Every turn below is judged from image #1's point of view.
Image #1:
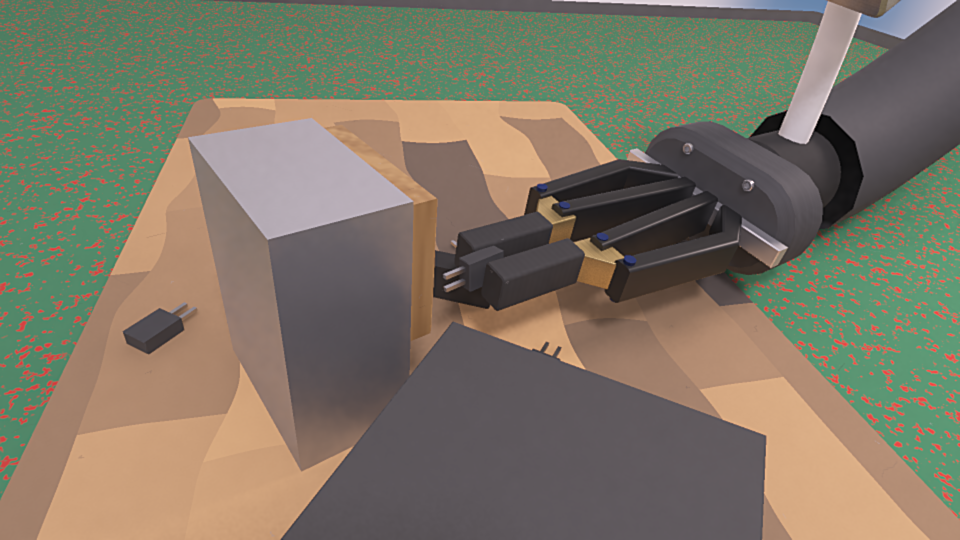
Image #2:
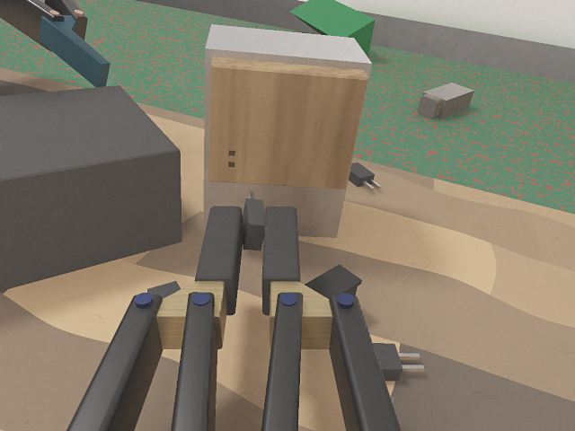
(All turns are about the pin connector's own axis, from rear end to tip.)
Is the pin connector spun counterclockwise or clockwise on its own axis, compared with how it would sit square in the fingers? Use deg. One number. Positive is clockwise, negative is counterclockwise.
-11.5
